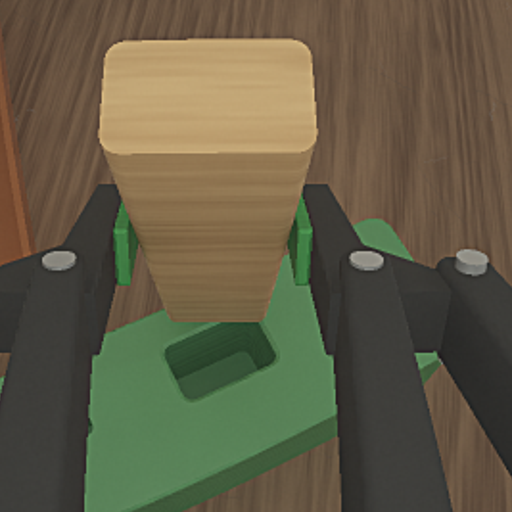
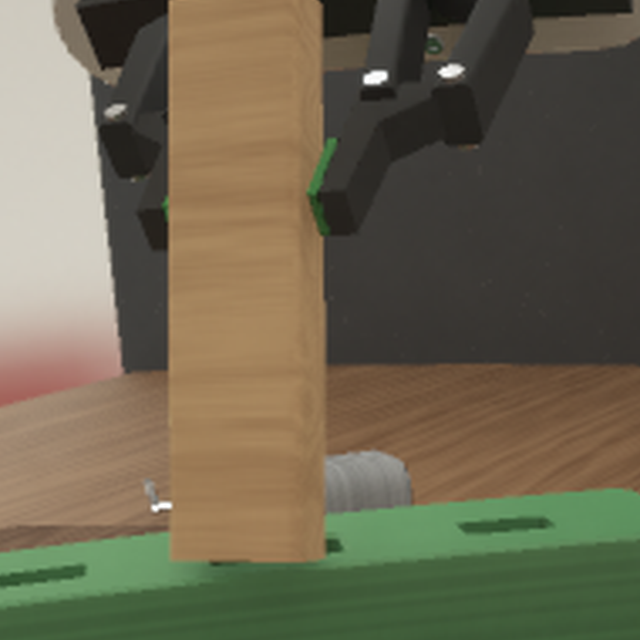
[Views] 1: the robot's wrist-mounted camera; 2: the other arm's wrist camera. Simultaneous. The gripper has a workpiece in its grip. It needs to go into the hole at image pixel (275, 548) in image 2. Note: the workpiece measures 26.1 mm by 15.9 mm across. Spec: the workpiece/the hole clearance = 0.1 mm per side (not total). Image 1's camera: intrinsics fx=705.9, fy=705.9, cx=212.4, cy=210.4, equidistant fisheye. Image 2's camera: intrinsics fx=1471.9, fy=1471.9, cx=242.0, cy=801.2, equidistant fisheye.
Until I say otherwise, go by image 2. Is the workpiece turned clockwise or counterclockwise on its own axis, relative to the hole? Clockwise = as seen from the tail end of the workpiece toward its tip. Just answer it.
clockwise
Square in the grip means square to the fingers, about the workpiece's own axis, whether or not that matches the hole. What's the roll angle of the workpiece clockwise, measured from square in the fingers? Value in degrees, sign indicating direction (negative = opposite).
0
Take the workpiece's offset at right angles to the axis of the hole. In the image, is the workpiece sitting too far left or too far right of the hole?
Left
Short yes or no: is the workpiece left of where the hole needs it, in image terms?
Yes
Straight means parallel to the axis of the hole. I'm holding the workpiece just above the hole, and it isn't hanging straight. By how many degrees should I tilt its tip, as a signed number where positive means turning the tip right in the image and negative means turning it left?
5°
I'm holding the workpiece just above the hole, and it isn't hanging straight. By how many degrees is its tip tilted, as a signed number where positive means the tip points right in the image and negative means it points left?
-5°
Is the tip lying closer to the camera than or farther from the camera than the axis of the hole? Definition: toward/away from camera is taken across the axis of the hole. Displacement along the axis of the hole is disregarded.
closer
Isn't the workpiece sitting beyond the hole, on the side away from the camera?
No
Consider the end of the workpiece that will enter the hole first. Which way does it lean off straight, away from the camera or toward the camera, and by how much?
Toward the camera, 11°
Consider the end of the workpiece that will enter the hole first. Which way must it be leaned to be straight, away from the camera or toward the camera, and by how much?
Away from the camera, 11°
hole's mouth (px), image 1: x=219, y=353
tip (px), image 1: x=216, y=292
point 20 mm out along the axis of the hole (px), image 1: x=220, y=324
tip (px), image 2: x=247, y=559
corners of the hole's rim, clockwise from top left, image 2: x=206, y=546, x=336, y=532, x=348, y=550, x=210, y=565
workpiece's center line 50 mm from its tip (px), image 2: x=246, y=291
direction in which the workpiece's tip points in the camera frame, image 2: [0.00, 0.98, 0.21]
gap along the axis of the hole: 2 mm
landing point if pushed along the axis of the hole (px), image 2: x=248, y=569
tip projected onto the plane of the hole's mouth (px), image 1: x=216, y=295
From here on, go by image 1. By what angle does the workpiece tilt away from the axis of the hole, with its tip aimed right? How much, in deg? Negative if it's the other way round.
1
